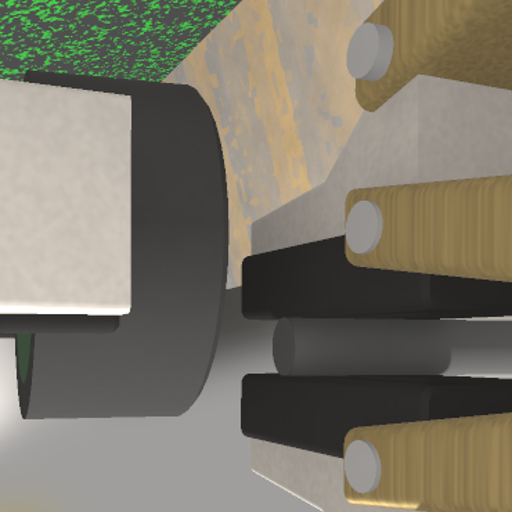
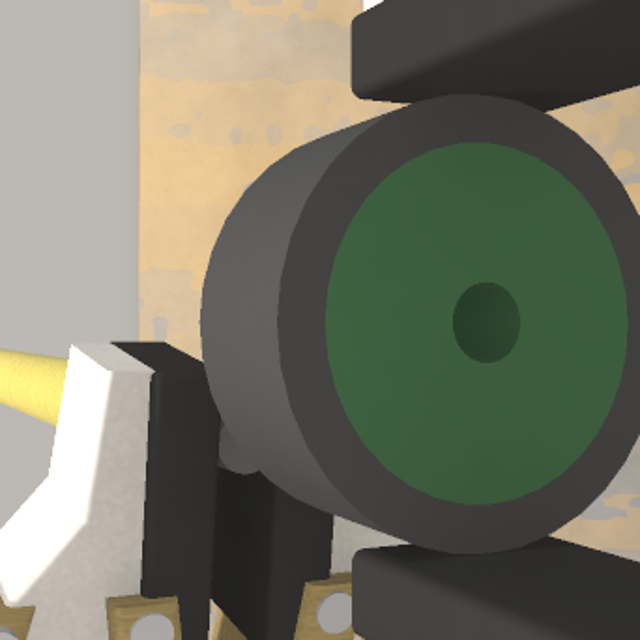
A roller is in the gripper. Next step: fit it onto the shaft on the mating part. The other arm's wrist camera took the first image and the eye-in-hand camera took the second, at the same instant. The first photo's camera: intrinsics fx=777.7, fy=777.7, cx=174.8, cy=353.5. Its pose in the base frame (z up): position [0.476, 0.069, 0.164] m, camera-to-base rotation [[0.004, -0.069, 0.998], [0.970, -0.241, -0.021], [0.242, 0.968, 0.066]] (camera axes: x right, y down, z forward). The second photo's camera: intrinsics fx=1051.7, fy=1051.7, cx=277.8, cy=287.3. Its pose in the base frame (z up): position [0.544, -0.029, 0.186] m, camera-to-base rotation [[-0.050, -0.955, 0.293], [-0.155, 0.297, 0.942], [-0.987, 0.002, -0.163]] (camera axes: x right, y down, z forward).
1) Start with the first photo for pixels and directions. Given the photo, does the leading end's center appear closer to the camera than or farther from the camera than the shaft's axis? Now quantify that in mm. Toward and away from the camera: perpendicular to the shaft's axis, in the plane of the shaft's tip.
13.3 mm farther
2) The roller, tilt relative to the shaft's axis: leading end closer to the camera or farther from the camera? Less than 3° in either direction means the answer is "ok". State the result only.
ok
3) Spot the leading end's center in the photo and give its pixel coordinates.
x=179, y=255
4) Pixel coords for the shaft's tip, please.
x=283, y=346
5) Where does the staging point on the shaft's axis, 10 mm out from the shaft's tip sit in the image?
x=195, y=346
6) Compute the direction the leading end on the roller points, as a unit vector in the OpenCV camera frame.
[0.97, 0.00, 0.26]
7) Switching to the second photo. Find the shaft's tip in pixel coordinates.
x=246, y=443
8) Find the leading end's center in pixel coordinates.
x=379, y=322
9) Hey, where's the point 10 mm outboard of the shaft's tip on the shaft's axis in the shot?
x=286, y=454
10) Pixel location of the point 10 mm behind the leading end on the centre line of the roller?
x=432, y=322
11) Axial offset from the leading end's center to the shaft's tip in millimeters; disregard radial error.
8.4 mm
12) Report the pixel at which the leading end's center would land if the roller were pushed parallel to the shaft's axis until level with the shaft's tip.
x=341, y=322
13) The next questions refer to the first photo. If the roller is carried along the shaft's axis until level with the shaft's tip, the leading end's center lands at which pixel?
x=244, y=257
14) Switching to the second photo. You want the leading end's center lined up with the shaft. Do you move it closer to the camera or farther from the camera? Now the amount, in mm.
9.3 mm closer
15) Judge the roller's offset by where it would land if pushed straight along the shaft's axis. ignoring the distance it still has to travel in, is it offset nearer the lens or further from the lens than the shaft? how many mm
further from the lens, 9.3 mm
